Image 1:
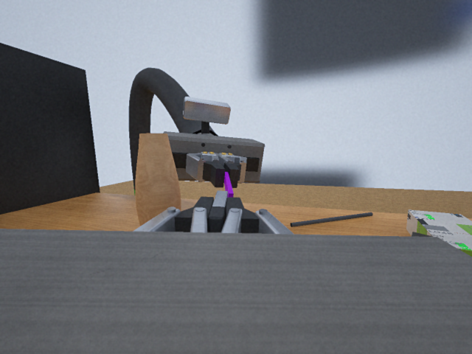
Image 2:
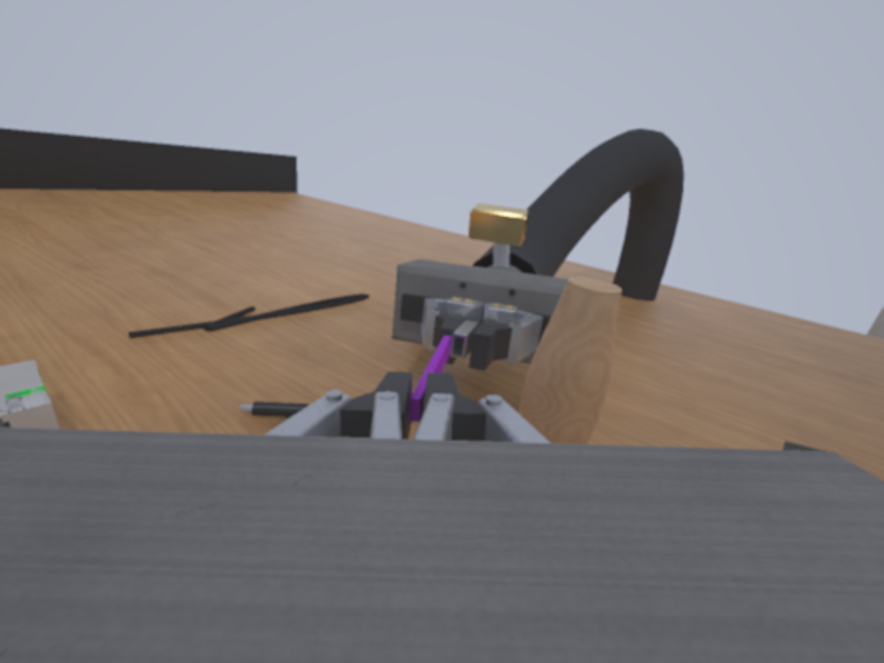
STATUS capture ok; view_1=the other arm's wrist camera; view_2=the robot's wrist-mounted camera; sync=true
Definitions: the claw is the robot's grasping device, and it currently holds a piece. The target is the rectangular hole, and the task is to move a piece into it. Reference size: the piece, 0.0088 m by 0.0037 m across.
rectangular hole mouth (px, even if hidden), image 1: (222, 199)
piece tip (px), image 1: (230, 199)
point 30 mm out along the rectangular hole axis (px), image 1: (225, 186)
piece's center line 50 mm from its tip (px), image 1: (226, 181)
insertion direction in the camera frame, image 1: [-0.02, 0.26, -0.97]
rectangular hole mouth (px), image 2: (458, 346)
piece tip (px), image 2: (447, 344)
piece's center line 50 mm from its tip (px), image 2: (427, 385)
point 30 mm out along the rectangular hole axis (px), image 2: (442, 365)
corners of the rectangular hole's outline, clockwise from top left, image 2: (455, 335), (464, 337), (462, 356), (452, 354)
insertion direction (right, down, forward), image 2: [0.27, -0.24, 0.93]
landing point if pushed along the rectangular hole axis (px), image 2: (447, 344)
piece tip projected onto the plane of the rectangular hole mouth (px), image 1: (230, 199)
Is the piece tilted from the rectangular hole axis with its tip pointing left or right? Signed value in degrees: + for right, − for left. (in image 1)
6.2
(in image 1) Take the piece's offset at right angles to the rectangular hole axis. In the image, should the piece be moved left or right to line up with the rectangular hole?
Left
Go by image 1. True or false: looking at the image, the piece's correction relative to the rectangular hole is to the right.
False
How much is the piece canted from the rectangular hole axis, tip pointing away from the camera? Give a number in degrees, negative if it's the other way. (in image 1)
-2.5
